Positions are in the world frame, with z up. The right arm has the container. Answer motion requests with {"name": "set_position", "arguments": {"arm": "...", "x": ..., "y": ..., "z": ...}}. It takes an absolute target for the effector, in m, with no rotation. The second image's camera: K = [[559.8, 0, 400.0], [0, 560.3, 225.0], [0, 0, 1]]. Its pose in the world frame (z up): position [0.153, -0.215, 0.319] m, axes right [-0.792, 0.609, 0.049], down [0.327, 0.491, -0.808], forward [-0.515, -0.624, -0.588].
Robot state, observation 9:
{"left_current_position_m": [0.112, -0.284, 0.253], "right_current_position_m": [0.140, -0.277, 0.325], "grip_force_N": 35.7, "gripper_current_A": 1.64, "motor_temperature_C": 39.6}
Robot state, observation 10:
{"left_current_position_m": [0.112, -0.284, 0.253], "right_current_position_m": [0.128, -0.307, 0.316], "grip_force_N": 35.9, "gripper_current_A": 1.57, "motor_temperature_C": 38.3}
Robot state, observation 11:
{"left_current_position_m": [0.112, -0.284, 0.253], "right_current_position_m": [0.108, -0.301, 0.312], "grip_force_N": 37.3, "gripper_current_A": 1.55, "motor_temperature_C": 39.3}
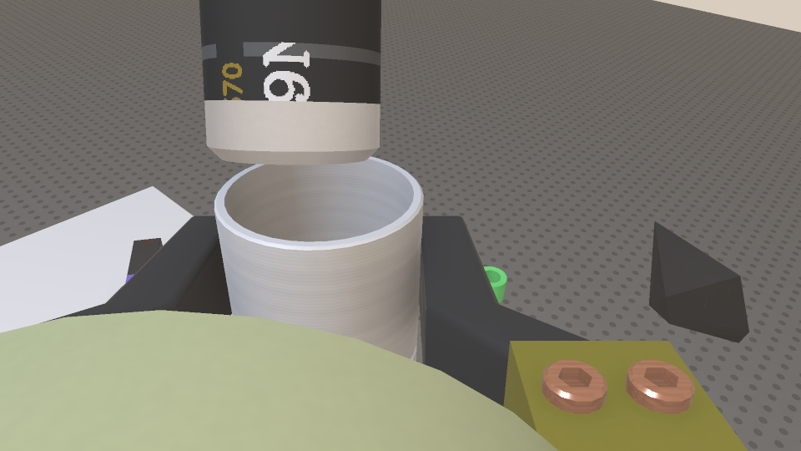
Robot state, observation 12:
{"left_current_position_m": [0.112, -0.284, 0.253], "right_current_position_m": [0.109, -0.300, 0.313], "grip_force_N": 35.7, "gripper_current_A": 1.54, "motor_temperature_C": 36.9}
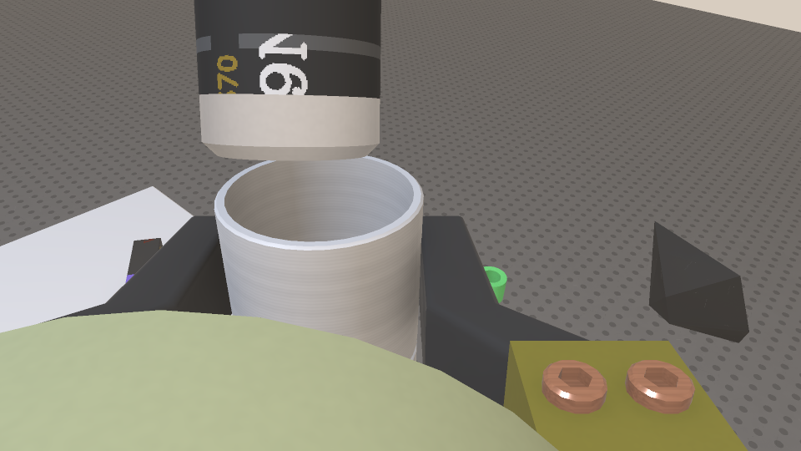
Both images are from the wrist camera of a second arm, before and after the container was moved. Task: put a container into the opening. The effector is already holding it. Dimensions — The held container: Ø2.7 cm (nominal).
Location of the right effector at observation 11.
[0.108, -0.301, 0.312]
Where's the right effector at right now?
[0.109, -0.300, 0.313]
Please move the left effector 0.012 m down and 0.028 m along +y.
{"name": "set_position", "arguments": {"arm": "left", "x": 0.112, "y": -0.256, "z": 0.241}}
